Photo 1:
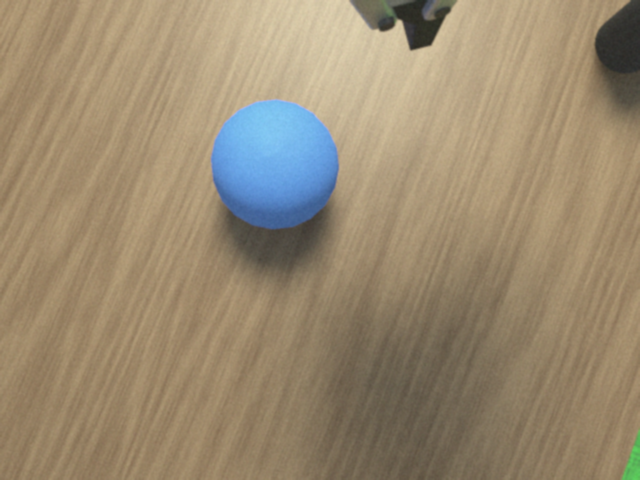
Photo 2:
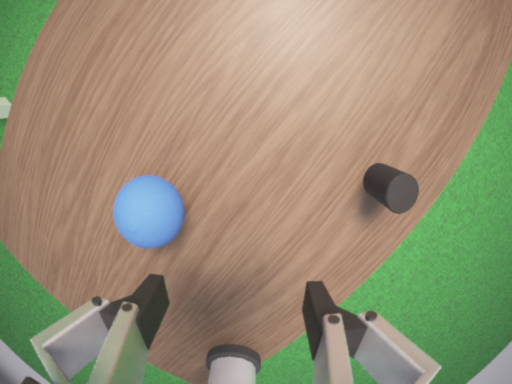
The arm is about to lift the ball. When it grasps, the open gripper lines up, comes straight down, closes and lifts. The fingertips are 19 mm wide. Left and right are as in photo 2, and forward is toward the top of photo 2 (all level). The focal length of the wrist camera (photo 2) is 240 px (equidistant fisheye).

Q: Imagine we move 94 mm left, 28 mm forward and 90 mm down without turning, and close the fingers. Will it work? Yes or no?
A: No
